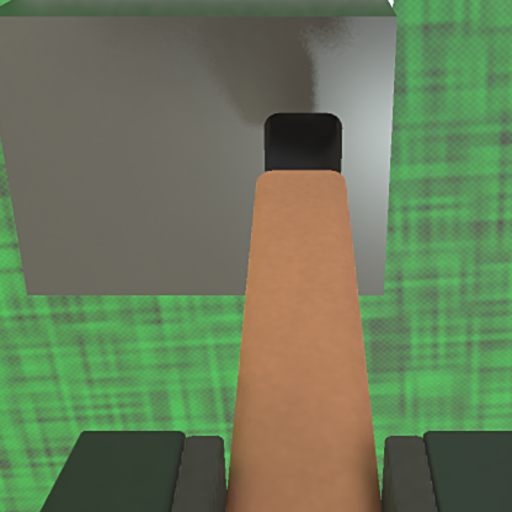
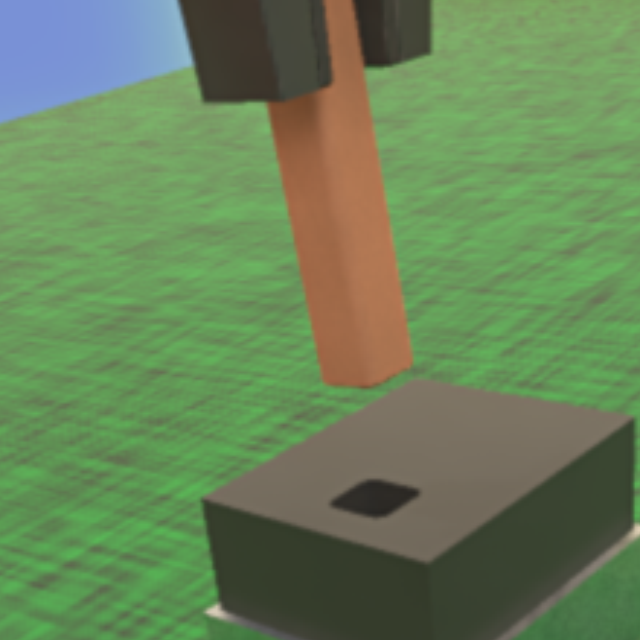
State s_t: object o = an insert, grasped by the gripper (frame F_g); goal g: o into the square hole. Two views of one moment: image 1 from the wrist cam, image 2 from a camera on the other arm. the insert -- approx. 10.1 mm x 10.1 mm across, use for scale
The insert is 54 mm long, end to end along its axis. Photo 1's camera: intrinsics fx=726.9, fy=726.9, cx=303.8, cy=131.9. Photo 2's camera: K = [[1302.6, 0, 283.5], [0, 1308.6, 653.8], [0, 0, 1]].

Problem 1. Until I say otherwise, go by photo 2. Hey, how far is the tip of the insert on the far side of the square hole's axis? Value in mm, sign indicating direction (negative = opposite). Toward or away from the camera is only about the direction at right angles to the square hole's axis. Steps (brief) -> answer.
Photo 2: leading end at (368, 375), square hole at (374, 498)
Photo 1: leading end at (301, 206), square hole at (303, 149)
Let g be the gap along the axis, d the offset away from photo 2's camera, and s the offset to the right in photo 2
s ≈ 0.8 mm
In photo 2 it looks 16.6 mm out along the axis: 0.91 g + 0.42 d = 16.6
In photo 1 it looks -0.2 mm across the axis (right is positive): -0.75 d - 0.66 s = -0.2
Solving: g = 18.4 mm, d = -0.4 mm
=> -0.4
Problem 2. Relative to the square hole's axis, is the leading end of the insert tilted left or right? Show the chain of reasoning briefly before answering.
Leading end at (368, 375)
30 mm back along its center line: (325, 147)
If it were straight, that would be at (346, 146)
The difference has a component of 20.8 px left
At about 7.96 px/mm, that's 20.8 / 7.96 = 2.6 mm
Its rear end leans asin(2.6 / 30) = 5° that way, so its leading end points right
=> Right
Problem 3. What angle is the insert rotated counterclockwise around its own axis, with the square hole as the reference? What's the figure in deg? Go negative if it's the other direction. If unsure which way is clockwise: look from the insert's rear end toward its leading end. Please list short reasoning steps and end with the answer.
Across its leading end, its midline runs from (343, 374) to (394, 376)
Matched to the square hole, that would run from (343, 374) to (394, 376)
So it's rolled about 0°
=> 0
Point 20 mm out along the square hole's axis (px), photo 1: (302, 218)
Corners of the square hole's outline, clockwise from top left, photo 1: (263, 112), (342, 112), (341, 184), (265, 184)
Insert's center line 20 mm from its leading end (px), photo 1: (302, 330)
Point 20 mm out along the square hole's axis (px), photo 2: (361, 365)
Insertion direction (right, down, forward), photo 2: [0.13, 0.84, 0.52]
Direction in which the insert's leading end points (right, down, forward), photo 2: [0.21, 0.87, 0.46]
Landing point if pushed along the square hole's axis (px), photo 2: (380, 498)
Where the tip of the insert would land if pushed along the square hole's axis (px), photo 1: (301, 143)
